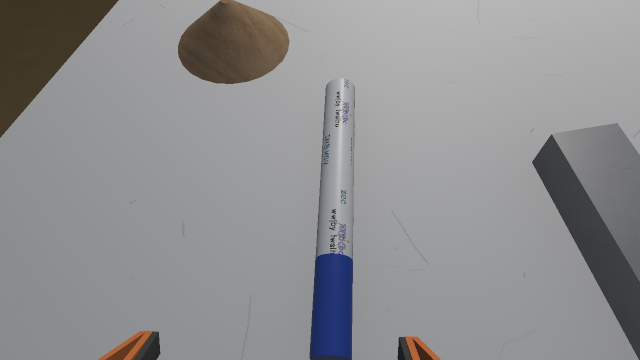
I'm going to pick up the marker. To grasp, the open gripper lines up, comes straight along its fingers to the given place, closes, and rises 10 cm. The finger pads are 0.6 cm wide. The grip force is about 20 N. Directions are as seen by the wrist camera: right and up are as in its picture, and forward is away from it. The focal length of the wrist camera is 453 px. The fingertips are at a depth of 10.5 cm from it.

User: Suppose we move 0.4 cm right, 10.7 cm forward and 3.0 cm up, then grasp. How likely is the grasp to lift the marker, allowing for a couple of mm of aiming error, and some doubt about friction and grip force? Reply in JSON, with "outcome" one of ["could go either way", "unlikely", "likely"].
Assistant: {"outcome": "likely"}

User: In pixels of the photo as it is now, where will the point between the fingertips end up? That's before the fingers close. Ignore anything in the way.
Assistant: [308, 197]

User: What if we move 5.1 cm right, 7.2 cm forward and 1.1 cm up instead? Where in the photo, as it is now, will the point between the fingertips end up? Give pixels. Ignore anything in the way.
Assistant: [427, 249]

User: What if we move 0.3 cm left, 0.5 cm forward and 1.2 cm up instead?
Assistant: [266, 289]

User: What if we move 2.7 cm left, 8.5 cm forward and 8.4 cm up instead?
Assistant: [232, 69]

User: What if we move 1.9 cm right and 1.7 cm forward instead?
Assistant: [355, 321]

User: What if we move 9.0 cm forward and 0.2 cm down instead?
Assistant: [297, 273]

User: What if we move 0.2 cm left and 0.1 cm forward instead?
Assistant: [268, 342]
